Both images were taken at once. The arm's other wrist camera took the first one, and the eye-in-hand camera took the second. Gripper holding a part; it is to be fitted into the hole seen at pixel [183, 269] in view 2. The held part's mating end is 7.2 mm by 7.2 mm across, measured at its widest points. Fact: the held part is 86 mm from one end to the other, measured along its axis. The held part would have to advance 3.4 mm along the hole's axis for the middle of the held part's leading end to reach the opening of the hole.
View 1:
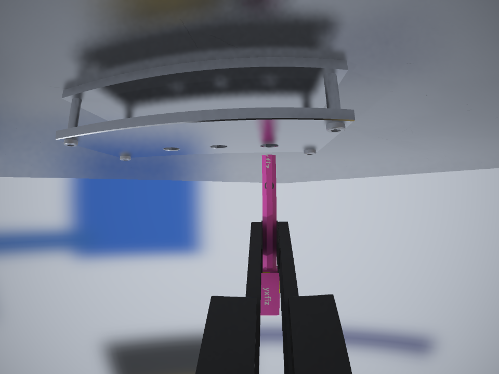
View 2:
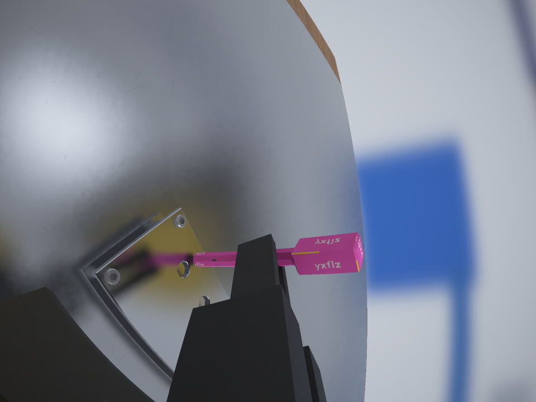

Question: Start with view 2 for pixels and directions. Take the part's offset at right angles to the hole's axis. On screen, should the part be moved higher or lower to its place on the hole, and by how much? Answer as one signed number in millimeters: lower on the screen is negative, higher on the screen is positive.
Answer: -5.4 mm
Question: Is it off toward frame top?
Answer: Yes
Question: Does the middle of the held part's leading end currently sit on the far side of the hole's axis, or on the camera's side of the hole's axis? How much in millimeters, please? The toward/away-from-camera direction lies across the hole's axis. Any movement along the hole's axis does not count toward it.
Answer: 7.5 mm to the far side
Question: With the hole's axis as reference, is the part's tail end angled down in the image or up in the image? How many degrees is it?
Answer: 0 deg
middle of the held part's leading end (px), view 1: [268, 155]
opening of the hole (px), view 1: [269, 145]
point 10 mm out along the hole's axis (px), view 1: [269, 166]
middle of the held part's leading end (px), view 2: [198, 259]
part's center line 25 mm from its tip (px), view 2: [233, 259]
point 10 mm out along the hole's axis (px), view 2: [196, 269]
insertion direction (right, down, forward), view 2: [-0.85, 0.15, 0.51]
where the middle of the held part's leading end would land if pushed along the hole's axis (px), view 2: [193, 259]
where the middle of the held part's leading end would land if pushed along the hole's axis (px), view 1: [268, 149]
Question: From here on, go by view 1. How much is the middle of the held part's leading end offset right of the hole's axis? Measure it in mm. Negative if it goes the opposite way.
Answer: -0.5
